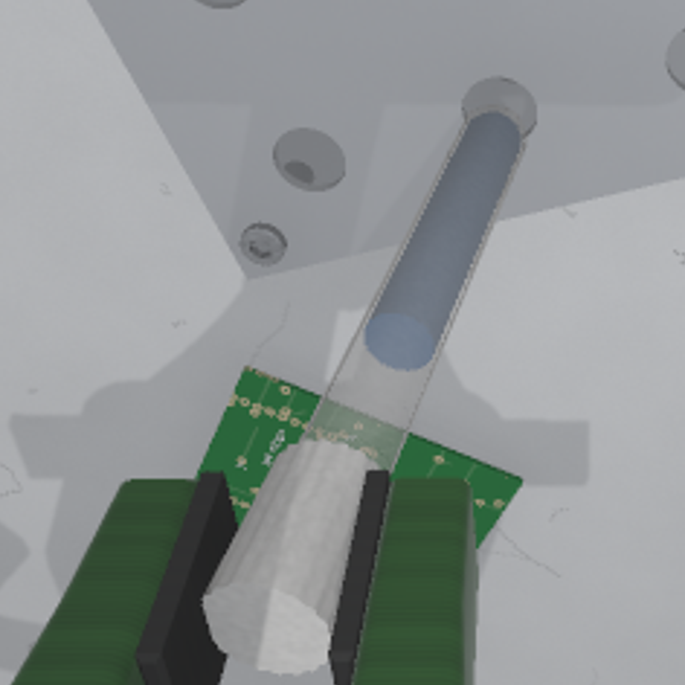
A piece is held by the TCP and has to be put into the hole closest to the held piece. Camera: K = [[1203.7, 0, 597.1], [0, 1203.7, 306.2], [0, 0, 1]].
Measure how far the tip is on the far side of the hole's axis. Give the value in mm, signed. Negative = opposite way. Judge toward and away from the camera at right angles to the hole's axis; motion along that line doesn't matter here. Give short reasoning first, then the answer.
Tip at [496, 131], hole at [499, 111]
Gap along the axis ≈ 9.5 mm
Pushed straight in, it lands at [505, 96]
Its miss has a component of 16.3 px to the near side
Scale that way ≈ 6.93 px/mm
Offset = 16.3 / 6.93 = 2.4 mm
=> -2.4
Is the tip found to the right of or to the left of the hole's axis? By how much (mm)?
0.2 mm right
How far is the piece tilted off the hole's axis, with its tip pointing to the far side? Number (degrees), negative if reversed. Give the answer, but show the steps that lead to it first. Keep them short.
Tip at [496, 131]
50 mm back along its center line: [373, 398]
If it were straight, that would be at [427, 400]
The difference has a component of 12.9 px to the far side
At about 8.35 px/mm, that's 12.9 / 8.35 = 1.5 mm
Its tail end leans asin(1.5 / 50) = 2° that way, so its tip points to the near side
=> -2
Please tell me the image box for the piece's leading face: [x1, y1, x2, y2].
[467, 104, 525, 157]
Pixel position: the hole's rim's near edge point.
[508, 78]
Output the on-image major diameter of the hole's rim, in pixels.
76
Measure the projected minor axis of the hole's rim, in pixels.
67
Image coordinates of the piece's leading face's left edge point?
[467, 122]
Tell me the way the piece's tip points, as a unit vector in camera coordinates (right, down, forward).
[0.15, -0.59, 0.79]
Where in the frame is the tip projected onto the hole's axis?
[490, 147]
